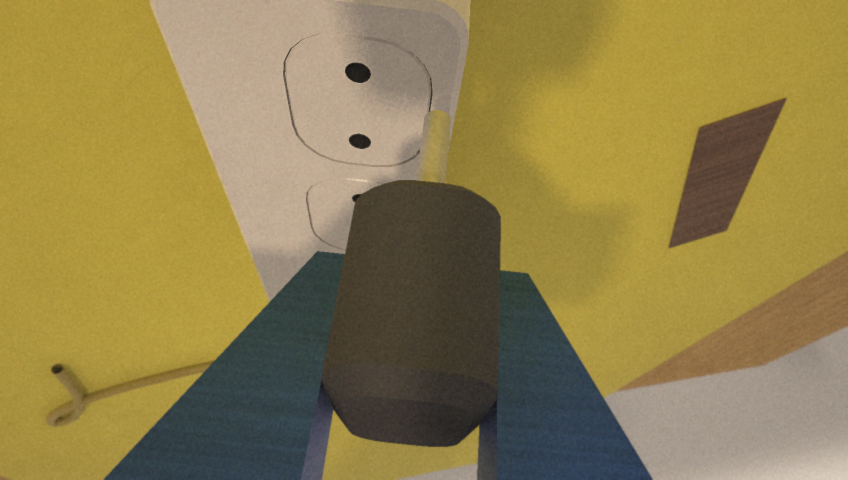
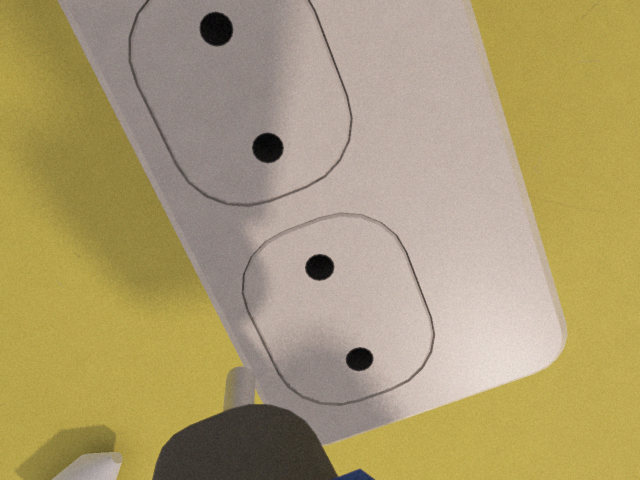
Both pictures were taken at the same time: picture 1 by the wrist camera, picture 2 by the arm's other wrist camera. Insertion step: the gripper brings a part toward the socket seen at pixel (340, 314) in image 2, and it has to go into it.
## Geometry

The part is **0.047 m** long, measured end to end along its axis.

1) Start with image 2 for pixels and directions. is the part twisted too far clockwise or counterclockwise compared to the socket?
counterclockwise

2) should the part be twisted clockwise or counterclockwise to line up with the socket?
clockwise

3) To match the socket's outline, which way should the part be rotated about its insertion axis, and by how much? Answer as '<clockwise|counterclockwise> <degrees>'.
clockwise 2

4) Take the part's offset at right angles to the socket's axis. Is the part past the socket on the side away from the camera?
Yes

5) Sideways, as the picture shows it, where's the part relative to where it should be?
Too far left

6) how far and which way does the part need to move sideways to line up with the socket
13 mm right

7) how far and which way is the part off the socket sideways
13 mm left
